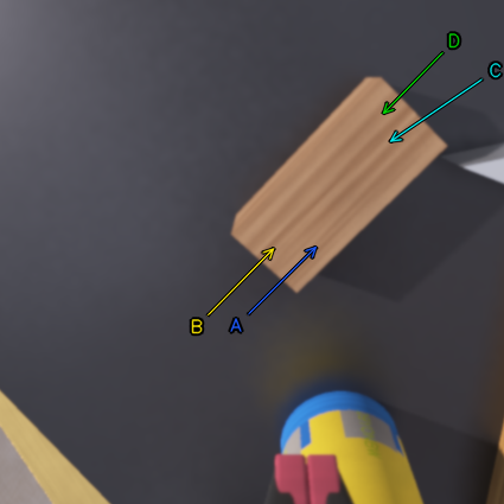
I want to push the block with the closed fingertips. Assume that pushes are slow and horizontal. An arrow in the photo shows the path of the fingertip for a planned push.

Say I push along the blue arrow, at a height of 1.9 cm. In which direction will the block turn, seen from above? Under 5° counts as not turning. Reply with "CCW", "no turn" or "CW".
CCW
